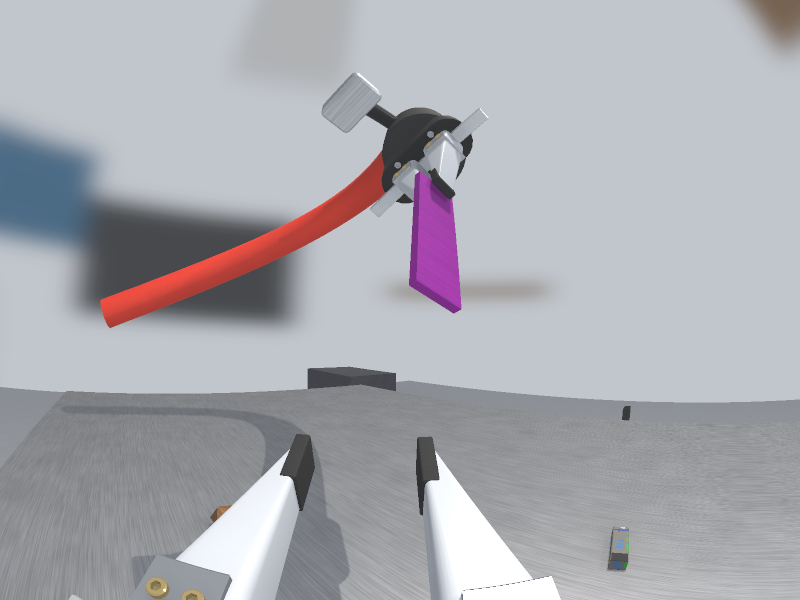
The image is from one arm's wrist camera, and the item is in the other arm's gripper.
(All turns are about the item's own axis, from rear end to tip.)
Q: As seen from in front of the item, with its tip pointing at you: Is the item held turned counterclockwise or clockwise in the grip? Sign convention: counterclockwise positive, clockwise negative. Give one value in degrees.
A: 5.1
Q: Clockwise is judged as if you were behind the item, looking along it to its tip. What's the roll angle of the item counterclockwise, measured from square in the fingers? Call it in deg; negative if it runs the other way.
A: -5.1
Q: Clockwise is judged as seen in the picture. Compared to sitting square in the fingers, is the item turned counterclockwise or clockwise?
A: counterclockwise
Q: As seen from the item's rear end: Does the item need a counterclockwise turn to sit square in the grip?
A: yes
